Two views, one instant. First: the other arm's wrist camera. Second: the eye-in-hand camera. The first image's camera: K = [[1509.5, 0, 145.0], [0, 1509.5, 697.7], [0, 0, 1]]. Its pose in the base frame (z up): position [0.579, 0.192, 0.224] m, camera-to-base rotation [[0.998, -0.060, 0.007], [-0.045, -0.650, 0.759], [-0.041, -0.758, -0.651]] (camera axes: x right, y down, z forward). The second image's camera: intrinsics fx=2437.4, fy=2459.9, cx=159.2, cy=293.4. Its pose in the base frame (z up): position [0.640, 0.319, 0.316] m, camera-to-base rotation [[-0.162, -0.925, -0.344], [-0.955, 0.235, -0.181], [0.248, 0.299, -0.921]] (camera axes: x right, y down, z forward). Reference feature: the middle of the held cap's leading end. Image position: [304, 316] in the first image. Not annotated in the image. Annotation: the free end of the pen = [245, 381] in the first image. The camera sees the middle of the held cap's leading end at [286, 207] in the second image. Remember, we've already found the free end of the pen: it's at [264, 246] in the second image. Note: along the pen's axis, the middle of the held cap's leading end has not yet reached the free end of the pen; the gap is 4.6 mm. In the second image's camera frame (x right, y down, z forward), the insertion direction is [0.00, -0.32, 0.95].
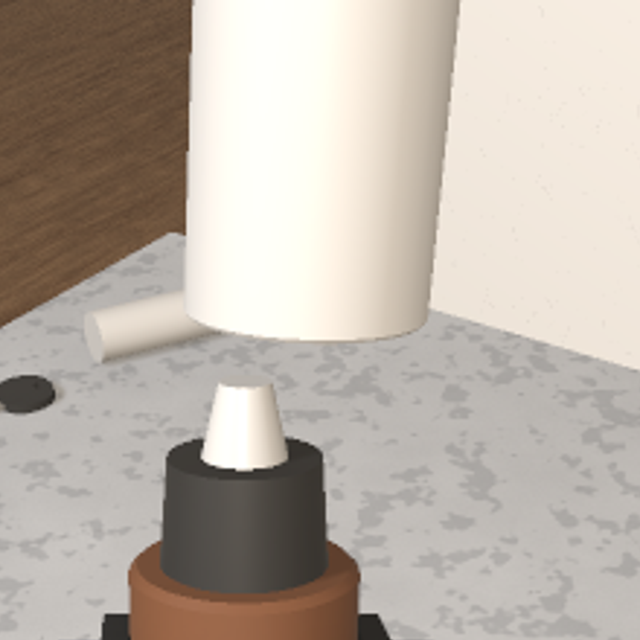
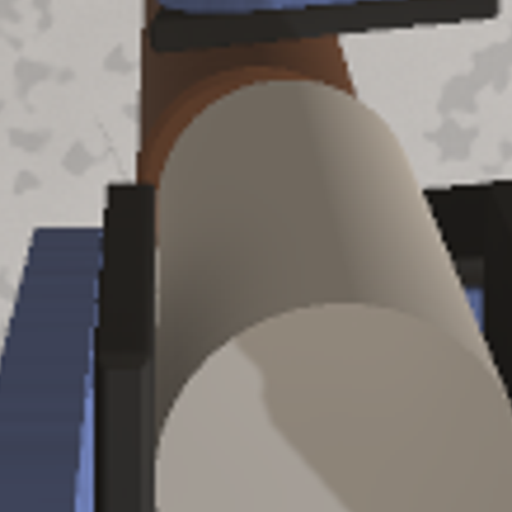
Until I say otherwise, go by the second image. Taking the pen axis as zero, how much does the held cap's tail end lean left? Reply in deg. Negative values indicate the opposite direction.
0
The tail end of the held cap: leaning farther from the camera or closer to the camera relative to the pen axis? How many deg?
2° closer
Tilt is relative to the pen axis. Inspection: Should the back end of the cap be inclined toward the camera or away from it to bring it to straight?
The back end should be inclined 2° away from the camera.
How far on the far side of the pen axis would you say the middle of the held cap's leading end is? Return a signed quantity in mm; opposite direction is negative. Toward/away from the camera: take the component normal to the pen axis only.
-4
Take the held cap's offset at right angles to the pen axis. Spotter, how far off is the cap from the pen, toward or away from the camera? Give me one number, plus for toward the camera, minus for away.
+4 mm
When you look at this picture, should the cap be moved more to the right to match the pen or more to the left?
left
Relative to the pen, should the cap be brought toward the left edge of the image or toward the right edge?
It should be brought toward the left edge.
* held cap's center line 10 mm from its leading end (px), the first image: [315, 156]
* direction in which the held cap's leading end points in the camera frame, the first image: [-0.02, 0.89, 0.45]
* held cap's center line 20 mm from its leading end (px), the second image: [304, 300]
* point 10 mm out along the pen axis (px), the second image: [271, 297]
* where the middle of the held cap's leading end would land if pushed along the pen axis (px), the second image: [283, 186]
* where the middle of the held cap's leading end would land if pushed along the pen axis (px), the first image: [303, 386]
